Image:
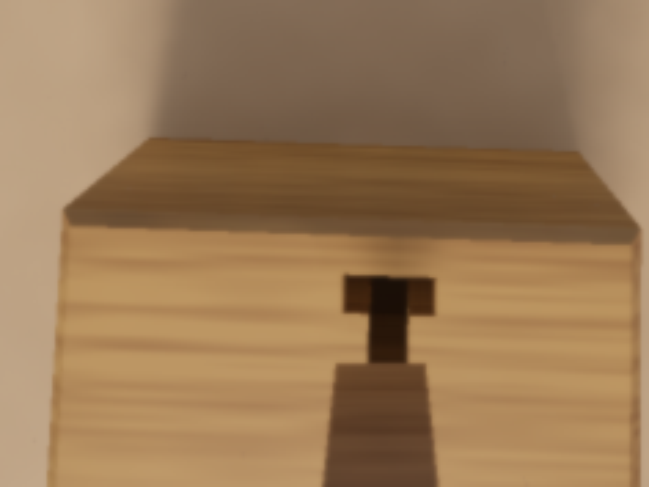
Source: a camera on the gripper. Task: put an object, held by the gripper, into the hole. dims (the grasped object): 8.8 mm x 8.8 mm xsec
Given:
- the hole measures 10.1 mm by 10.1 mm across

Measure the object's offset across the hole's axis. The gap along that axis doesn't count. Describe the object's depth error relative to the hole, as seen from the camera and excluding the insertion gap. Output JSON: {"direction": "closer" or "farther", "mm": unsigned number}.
{"direction": "farther", "mm": 5}
